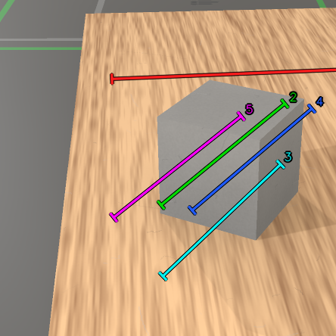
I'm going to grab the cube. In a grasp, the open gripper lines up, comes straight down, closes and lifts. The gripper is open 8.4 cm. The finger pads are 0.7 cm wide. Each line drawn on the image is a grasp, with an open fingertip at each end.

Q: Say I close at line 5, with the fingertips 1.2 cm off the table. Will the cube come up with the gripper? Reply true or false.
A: true
